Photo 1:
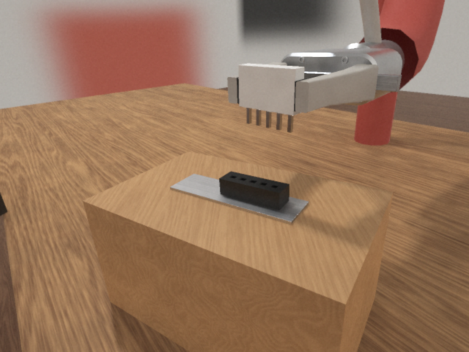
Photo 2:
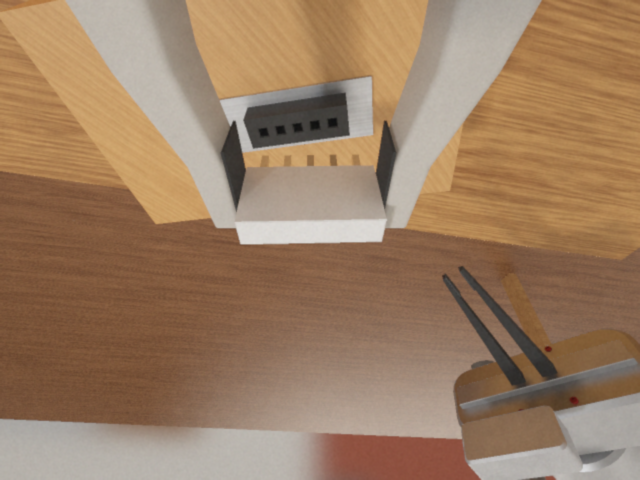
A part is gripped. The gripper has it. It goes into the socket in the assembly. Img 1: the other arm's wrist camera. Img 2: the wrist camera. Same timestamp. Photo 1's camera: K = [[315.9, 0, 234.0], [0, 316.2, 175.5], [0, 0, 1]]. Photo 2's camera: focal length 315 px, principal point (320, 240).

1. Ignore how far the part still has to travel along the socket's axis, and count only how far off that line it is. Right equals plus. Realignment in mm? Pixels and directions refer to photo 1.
-10.5 mm
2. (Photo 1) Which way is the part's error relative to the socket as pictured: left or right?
Right
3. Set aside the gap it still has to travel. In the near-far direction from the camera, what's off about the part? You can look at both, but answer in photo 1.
It's too far from the camera.
